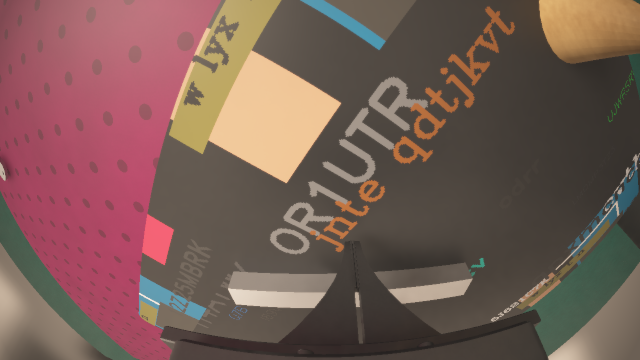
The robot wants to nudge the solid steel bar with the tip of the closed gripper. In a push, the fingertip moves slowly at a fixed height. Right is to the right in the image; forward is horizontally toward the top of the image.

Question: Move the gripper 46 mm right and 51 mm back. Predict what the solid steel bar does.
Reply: It slides, and turns clockwise by about 15° (seen from above).
